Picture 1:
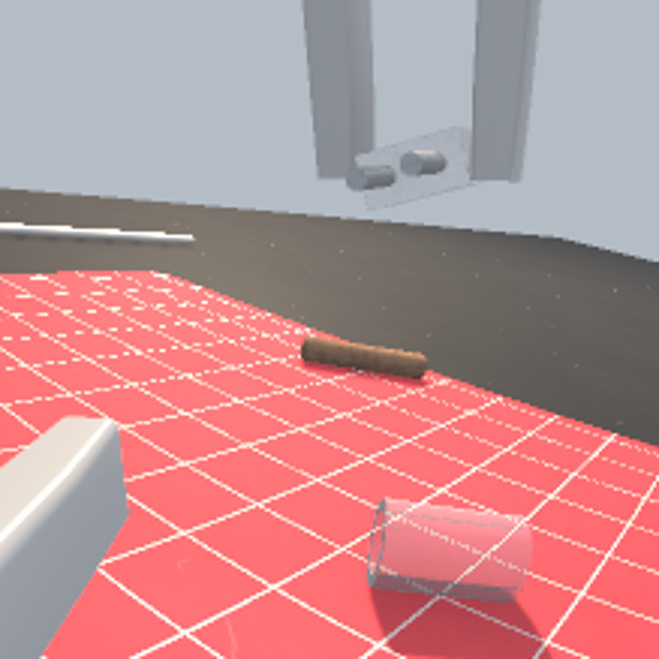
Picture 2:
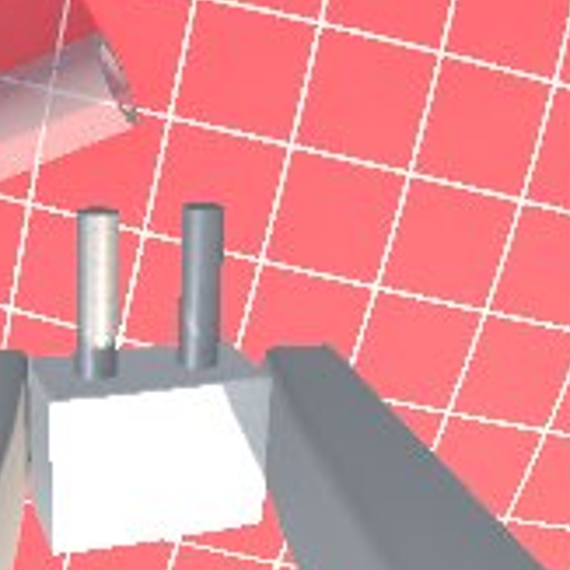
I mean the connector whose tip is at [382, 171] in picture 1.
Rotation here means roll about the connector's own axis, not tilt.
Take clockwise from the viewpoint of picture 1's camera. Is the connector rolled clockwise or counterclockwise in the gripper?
counterclockwise

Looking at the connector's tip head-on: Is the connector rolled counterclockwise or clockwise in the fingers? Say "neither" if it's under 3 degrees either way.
counterclockwise

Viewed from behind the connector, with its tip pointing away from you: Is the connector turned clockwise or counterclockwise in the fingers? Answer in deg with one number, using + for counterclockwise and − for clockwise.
-15
